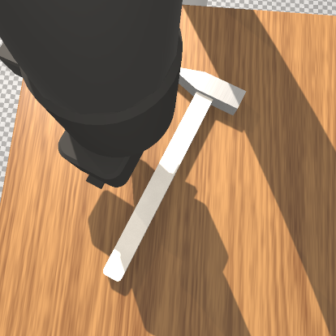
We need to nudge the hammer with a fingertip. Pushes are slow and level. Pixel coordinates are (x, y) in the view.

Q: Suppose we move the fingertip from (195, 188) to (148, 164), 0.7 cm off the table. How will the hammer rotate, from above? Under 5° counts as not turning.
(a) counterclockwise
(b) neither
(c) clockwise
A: c
